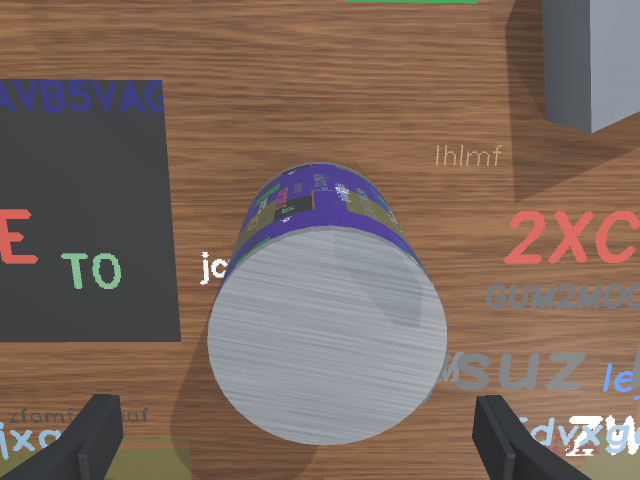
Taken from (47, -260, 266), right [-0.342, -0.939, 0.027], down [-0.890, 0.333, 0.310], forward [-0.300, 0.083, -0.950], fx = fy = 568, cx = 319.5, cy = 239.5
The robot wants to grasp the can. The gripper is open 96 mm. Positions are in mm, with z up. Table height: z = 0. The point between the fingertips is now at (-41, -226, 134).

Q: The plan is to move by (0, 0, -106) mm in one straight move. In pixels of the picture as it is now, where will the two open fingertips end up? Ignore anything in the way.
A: (194, 272) and (407, 275)

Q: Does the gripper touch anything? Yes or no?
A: Yes

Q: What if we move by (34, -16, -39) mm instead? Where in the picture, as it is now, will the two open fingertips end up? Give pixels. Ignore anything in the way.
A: (156, 239) and (459, 242)

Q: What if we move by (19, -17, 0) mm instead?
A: (149, 336) and (517, 339)
